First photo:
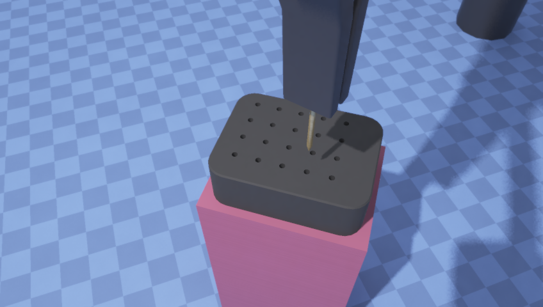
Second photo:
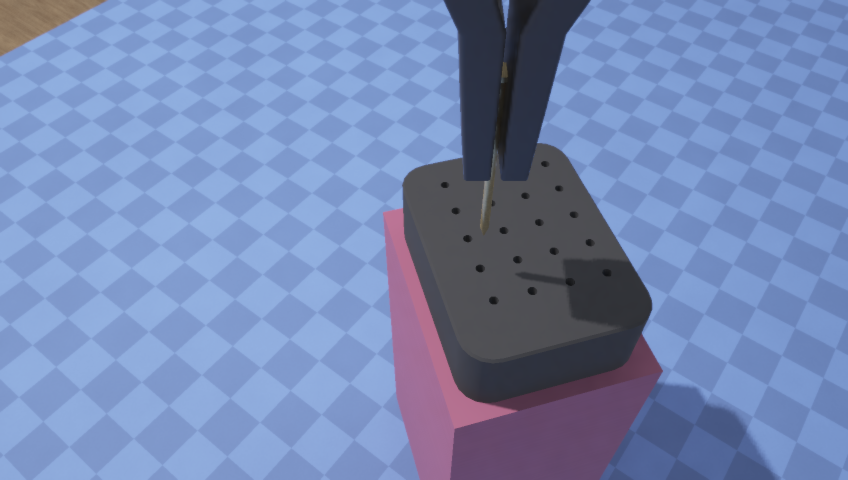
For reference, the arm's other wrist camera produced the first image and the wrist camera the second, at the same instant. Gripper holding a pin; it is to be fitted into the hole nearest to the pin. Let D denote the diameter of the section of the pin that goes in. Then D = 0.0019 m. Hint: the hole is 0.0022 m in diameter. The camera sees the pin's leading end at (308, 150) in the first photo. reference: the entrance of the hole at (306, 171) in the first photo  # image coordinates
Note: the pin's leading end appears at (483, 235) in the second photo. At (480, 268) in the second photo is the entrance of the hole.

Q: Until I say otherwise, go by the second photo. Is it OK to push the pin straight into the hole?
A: Yes. It's lined up and straight, so push it straight in.
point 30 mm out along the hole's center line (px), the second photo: (490, 173)
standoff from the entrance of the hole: 11.7 mm
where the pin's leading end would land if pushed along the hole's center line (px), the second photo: (479, 268)
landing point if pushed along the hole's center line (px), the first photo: (306, 171)
